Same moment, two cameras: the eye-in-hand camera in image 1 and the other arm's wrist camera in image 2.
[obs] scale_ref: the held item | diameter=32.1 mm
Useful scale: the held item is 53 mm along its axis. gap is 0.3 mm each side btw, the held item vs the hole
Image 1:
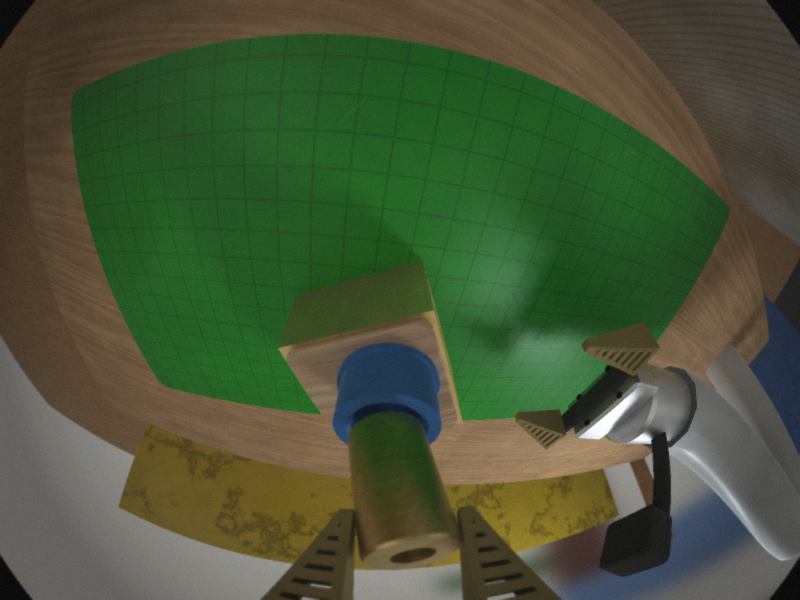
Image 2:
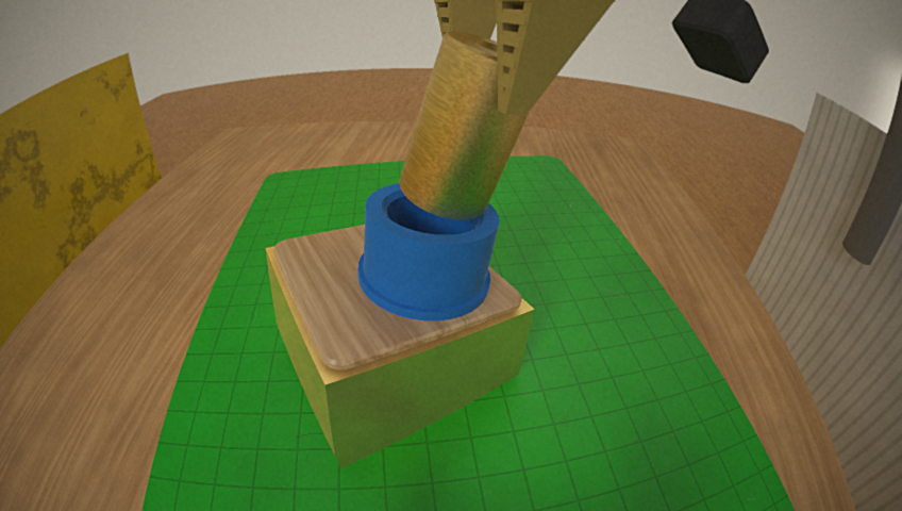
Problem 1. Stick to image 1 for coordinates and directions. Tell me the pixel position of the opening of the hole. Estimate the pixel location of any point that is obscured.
(386, 429)
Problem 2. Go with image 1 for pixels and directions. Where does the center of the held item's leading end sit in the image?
(386, 438)
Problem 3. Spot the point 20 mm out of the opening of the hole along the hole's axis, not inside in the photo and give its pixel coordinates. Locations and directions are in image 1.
(385, 468)
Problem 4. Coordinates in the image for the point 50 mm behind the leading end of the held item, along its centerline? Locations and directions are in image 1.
(411, 548)
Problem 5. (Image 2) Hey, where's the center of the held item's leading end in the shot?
(444, 191)
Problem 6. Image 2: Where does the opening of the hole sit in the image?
(433, 208)
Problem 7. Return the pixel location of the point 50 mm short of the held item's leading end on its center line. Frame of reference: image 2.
(494, 56)
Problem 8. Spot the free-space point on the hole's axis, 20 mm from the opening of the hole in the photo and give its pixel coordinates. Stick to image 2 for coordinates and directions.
(440, 155)
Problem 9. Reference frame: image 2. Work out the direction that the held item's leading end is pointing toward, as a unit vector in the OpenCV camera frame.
[-0.29, 0.72, 0.63]
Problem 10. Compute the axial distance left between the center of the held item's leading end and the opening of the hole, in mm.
6.9 mm
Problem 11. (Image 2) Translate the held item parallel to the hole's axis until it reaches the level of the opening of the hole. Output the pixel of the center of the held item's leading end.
(441, 208)
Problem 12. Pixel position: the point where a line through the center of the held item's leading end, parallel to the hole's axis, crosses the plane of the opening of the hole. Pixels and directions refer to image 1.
(386, 425)
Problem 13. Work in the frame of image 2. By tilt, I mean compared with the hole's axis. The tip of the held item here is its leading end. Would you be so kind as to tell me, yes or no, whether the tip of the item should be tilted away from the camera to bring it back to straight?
No
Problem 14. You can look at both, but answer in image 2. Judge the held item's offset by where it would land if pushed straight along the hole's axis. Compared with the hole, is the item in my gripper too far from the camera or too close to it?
It's too far from the camera.
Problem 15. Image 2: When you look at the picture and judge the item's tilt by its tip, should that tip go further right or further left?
The tip should go further right.
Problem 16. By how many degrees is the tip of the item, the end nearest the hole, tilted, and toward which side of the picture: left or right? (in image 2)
10° to the left
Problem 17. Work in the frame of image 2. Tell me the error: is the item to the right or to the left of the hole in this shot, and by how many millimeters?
To the right, 2.9 millimeters
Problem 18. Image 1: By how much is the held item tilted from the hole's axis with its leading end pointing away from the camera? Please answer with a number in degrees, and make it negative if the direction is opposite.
7
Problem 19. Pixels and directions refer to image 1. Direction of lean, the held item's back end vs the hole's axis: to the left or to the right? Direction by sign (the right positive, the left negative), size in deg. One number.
10
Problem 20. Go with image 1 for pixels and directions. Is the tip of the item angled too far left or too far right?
Too far left
